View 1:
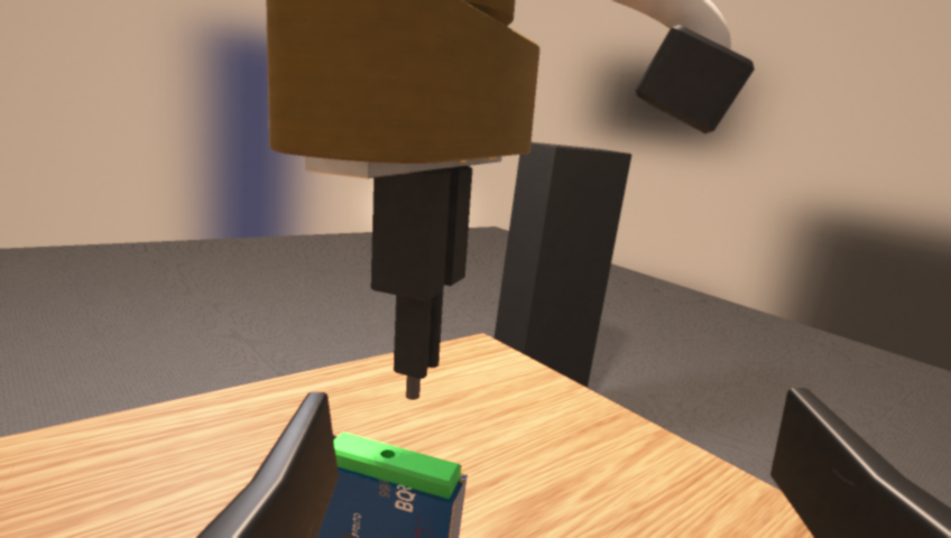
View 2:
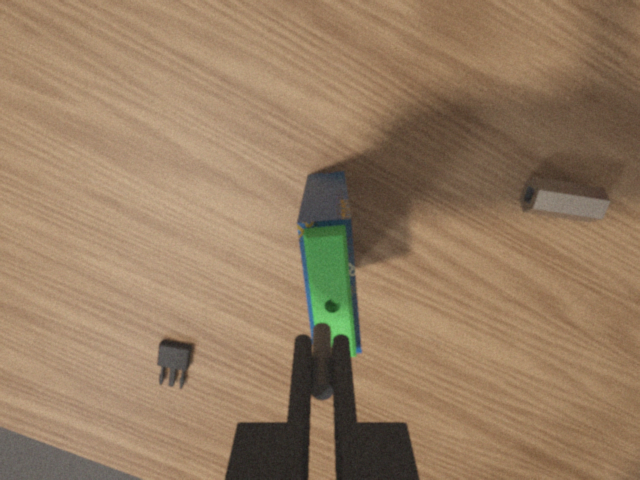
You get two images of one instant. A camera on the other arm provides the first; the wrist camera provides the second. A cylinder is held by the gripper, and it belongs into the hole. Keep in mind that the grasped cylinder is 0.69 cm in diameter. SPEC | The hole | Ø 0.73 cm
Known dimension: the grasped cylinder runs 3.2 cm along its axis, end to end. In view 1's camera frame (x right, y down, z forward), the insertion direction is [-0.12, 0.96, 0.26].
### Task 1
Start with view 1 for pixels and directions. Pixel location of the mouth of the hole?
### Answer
[387, 453]
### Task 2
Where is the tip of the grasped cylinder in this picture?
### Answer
[412, 396]
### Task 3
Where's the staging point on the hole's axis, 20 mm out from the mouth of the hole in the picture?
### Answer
[391, 417]
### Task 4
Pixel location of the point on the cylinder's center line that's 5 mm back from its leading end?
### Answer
[413, 386]
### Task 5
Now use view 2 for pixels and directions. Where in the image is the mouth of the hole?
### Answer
[332, 306]
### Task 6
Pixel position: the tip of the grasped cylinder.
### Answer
[322, 329]
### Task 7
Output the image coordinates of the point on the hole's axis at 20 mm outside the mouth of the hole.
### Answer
[332, 331]
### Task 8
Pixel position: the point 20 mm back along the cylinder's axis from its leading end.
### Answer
[322, 366]
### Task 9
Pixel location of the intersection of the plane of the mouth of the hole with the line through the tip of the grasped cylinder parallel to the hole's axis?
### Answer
[323, 289]
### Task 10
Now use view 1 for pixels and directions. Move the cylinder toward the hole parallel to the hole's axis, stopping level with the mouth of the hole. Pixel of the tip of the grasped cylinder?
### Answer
[406, 455]
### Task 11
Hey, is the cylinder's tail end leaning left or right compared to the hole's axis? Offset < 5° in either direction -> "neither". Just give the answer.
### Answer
neither
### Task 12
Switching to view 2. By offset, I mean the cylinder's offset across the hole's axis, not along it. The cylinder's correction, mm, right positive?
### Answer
4.1 mm
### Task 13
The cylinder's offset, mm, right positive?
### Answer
-4.1 mm
